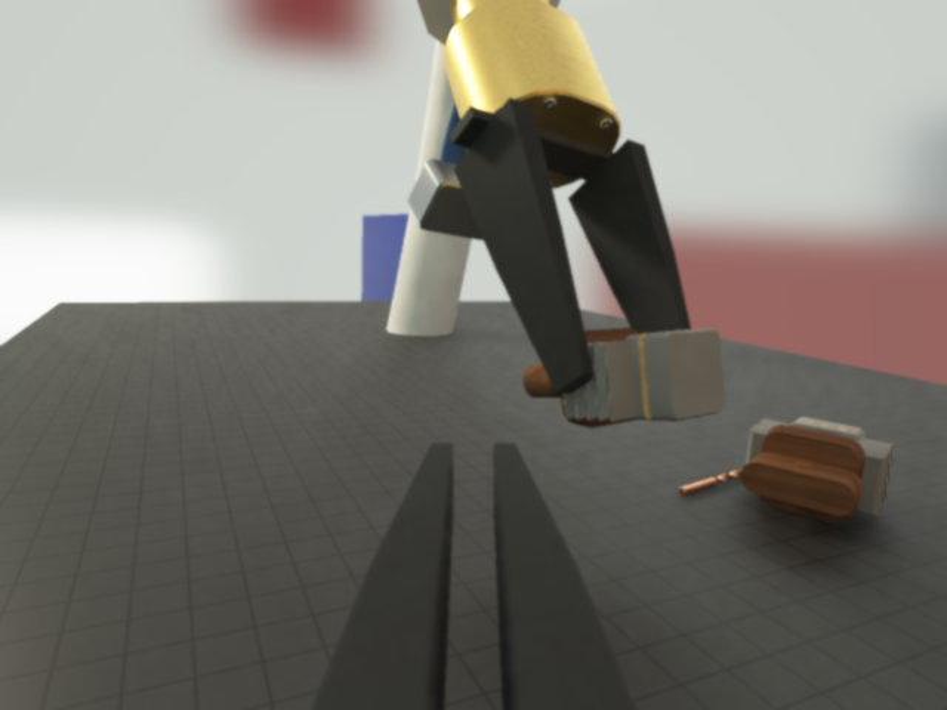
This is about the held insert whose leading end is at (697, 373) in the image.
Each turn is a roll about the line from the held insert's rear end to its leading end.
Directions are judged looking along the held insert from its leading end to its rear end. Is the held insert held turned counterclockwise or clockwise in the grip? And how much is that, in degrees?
6 degrees counterclockwise
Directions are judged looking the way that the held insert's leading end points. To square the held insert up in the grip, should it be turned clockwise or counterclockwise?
counterclockwise
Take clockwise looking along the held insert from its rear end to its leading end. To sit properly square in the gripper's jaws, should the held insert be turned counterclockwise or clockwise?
counterclockwise
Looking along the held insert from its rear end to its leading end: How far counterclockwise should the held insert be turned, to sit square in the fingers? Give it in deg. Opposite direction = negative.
+6
